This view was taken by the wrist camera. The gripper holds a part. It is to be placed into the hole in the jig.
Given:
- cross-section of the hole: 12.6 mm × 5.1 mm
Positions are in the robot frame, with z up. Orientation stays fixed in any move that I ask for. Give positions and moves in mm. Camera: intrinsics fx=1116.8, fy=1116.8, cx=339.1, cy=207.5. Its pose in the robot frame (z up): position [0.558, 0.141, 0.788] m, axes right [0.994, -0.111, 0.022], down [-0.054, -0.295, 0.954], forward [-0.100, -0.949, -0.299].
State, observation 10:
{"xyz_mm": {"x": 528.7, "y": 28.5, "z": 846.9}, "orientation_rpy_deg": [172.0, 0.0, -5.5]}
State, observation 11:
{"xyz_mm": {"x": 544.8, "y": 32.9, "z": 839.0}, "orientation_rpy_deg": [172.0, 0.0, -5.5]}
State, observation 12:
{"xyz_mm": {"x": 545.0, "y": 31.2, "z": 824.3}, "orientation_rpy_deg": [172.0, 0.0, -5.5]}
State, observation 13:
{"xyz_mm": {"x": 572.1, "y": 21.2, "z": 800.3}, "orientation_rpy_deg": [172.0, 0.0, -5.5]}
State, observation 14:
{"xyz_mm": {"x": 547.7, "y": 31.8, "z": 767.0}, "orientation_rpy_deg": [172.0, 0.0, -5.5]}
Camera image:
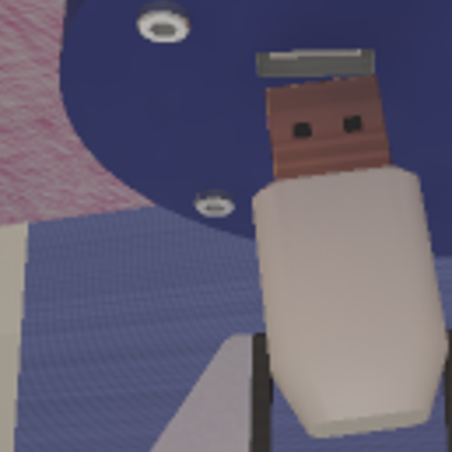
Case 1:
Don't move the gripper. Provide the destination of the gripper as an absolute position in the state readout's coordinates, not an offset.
{"x": 547.7, "y": 31.8, "z": 767.0}
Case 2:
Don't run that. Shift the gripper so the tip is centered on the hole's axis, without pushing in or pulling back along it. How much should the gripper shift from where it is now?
{"x": -0.4, "y": 1.4, "z": -0.2}
